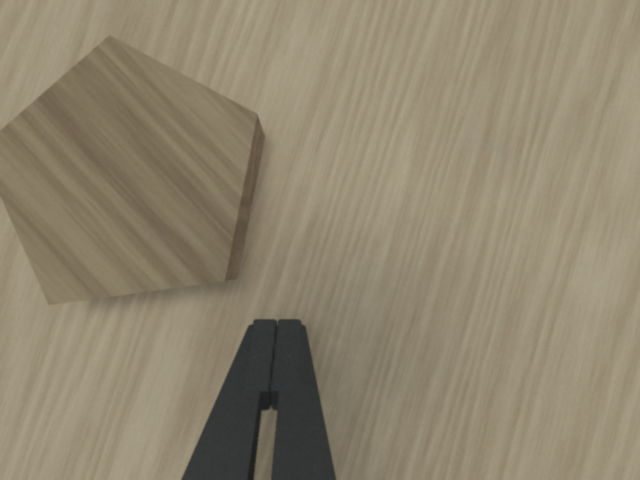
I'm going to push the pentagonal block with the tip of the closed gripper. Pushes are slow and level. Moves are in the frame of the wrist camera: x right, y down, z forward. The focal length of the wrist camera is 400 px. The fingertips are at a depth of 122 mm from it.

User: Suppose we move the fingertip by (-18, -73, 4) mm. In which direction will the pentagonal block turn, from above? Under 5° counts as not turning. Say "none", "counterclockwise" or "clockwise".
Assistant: counterclockwise

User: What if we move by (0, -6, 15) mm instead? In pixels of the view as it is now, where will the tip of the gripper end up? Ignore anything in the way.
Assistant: (282, 302)

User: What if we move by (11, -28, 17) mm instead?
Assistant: (313, 238)
